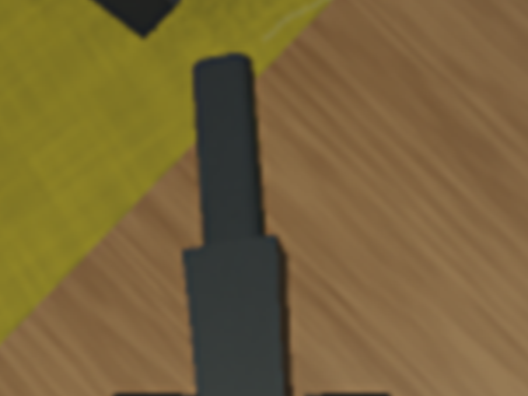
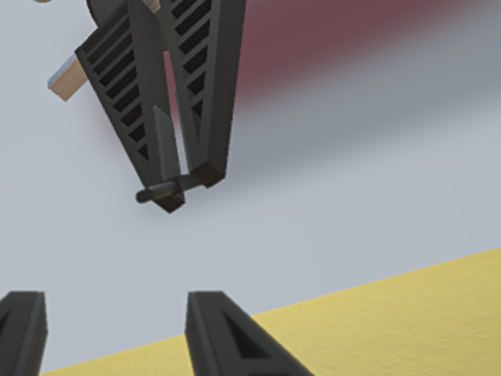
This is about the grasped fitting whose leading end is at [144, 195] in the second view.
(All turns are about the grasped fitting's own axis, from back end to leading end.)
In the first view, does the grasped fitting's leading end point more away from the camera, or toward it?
away

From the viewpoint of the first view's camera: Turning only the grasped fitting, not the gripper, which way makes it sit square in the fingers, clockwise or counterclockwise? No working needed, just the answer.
clockwise

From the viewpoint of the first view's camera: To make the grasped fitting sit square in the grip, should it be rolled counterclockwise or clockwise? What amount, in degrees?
13.1° clockwise

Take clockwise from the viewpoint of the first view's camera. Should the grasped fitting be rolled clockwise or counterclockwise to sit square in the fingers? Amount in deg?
13.1° clockwise
